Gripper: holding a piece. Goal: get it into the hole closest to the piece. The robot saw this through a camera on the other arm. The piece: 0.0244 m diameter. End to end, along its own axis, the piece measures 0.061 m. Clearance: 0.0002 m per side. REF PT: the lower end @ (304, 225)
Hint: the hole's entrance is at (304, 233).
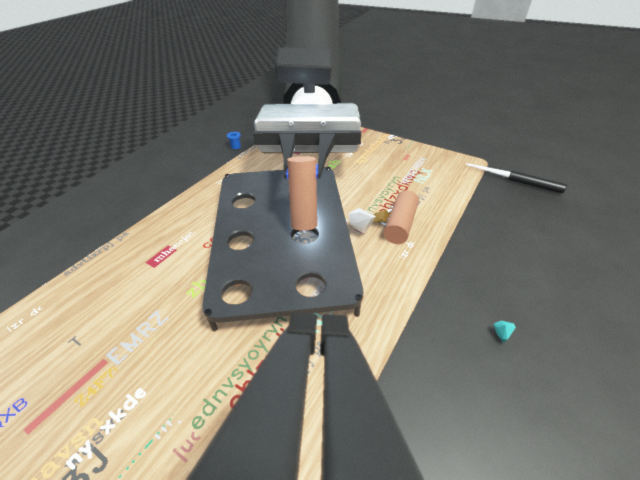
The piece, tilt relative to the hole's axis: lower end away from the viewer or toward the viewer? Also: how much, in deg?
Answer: 20° toward
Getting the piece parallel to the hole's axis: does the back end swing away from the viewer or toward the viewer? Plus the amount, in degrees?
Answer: 20° toward
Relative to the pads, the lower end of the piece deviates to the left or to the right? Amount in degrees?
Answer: 1° right
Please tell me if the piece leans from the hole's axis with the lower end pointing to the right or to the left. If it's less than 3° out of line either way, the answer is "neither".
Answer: neither
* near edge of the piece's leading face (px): (304, 230)
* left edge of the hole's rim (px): (291, 234)
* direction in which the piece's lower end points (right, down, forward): [0.02, 0.91, 0.40]
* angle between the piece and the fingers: 77°
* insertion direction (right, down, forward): [0.01, 0.72, 0.69]
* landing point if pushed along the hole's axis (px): (304, 233)
